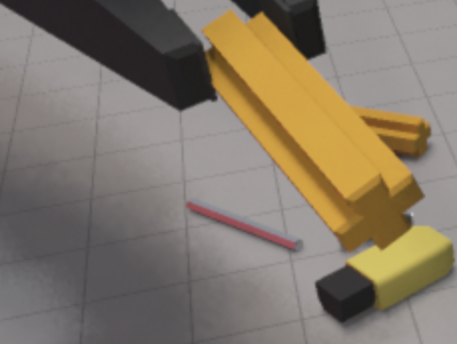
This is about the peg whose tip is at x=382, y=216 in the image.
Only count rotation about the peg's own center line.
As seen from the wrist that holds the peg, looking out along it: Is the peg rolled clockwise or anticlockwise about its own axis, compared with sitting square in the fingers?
clockwise
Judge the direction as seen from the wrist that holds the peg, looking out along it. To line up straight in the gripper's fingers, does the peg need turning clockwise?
no
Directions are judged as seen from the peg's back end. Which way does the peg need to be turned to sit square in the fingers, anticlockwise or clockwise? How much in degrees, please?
17° anticlockwise
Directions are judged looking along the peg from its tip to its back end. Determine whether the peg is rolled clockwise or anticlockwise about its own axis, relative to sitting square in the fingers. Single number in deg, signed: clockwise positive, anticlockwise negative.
-17
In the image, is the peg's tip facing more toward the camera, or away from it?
toward
